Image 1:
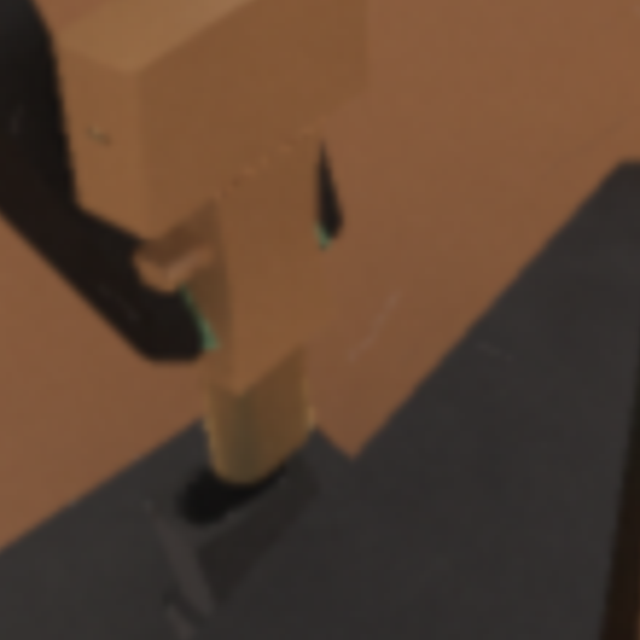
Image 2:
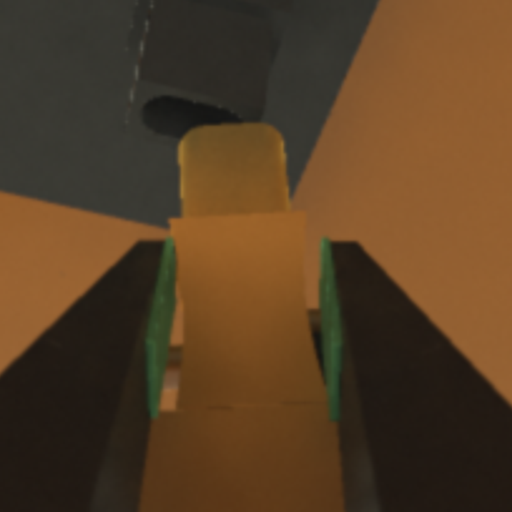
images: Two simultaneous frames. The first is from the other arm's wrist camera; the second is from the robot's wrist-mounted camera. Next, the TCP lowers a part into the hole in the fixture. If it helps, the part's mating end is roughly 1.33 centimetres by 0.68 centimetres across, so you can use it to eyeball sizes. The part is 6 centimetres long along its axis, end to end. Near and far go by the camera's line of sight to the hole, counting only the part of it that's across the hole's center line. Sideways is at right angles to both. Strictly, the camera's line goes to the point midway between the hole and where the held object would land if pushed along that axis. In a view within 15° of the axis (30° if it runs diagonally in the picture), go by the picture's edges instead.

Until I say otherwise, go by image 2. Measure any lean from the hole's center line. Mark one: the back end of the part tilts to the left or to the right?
right

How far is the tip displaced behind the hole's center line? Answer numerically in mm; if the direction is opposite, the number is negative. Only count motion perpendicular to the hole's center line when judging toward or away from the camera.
+0.5

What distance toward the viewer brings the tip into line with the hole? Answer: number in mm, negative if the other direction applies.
+0.5

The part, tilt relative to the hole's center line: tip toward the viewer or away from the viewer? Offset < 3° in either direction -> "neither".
neither

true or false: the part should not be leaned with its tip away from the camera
false

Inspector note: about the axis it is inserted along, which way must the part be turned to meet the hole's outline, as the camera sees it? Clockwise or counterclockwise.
clockwise

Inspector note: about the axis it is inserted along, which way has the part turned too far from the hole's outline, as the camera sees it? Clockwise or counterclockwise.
counterclockwise
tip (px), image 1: [262, 446]
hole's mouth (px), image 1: [229, 484]
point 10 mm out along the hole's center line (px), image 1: [208, 424]
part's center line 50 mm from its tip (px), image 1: [222, 70]
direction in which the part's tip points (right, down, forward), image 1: [-0.03, 0.79, 0.62]
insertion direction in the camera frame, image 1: [0.10, 0.73, 0.68]
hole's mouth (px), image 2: [192, 122]
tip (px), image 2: [230, 141]
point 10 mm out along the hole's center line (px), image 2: [183, 178]
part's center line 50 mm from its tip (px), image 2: [257, 501]
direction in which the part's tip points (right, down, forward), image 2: [-0.03, -0.81, 0.58]
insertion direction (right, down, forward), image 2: [0.11, -0.78, 0.61]
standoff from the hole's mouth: 2.0 mm
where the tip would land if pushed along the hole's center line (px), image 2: [232, 131]
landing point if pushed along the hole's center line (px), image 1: [266, 458]

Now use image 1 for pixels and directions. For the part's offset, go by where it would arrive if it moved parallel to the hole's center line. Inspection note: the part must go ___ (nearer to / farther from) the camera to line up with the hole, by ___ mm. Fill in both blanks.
Nearer to, 2.0 mm
